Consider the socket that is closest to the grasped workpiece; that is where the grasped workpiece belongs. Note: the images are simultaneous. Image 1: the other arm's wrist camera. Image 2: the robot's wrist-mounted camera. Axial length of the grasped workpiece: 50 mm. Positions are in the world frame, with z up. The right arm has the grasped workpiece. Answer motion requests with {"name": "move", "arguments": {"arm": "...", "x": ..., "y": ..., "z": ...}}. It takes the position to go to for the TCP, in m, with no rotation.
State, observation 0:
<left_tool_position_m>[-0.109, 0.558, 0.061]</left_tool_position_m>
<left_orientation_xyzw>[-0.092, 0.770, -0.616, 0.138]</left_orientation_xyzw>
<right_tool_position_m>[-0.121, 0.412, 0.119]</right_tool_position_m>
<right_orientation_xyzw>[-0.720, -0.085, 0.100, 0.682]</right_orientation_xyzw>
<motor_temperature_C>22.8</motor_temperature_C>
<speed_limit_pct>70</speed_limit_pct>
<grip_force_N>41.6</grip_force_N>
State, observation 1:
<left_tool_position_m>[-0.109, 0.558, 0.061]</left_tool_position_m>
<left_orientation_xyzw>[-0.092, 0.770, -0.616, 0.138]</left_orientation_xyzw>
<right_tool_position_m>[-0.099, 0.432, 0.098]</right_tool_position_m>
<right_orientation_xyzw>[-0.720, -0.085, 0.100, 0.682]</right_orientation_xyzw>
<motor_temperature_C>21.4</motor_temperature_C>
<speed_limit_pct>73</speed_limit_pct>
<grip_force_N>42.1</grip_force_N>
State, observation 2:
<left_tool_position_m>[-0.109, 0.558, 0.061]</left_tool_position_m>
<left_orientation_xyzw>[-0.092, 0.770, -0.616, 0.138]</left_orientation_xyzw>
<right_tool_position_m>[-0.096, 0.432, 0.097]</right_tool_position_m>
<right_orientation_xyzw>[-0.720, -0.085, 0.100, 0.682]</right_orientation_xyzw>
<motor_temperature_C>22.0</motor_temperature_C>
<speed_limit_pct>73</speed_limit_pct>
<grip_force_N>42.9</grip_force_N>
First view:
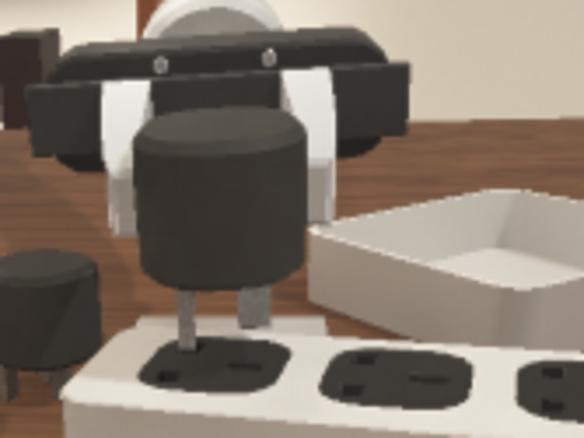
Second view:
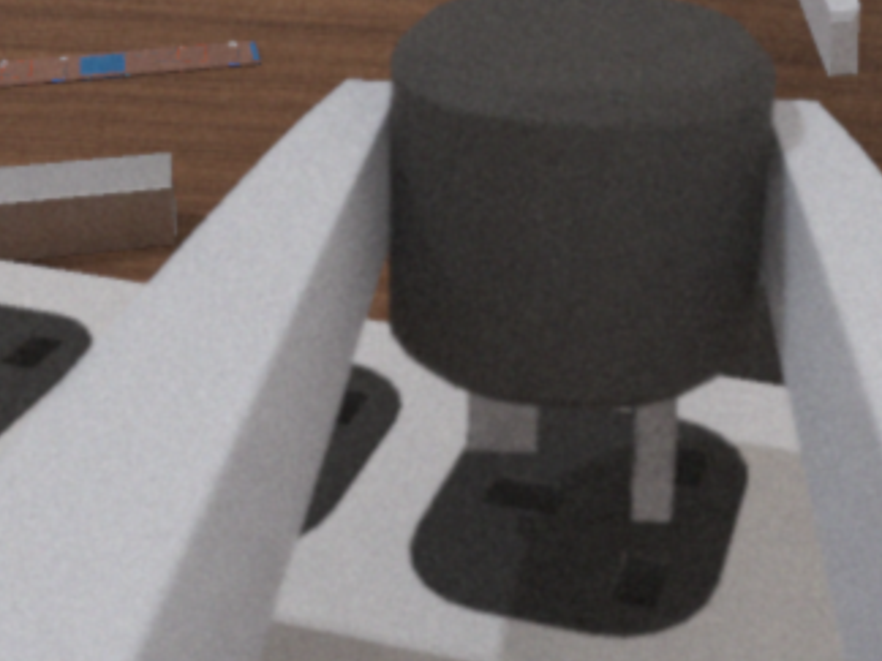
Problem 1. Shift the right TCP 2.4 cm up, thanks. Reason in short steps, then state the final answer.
Now at [-0.096, 0.432, 0.097]
Move by [0.000, 0.000, 0.024]
x: -0.096 + 0.000 = -0.096
y: 0.432 + 0.000 = 0.432
z: 0.097 + 0.024 = 0.121
Answer: {"name": "move", "arguments": {"arm": "right", "x": -0.096, "y": 0.432, "z": 0.121}}
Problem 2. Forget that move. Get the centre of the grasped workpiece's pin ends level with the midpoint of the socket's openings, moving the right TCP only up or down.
{"name": "move", "arguments": {"arm": "right", "x": -0.096, "y": 0.432, "z": 0.088}}
